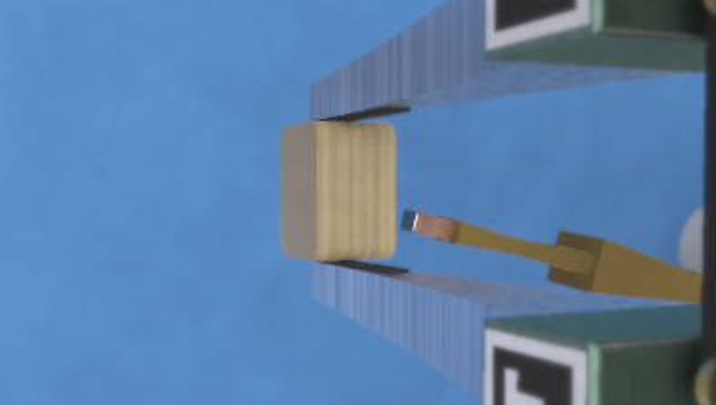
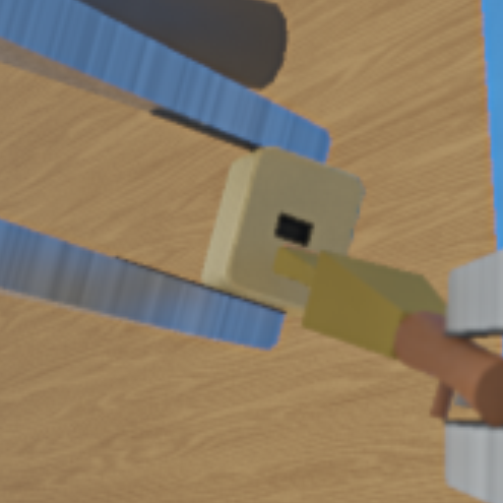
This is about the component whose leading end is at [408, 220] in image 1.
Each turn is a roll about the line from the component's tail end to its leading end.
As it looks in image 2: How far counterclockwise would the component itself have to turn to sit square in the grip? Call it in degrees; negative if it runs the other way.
11
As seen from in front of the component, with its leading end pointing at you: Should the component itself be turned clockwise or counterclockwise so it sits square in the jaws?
Clockwise
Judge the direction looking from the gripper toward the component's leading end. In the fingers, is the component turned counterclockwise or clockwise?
Clockwise
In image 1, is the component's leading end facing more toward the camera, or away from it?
Toward
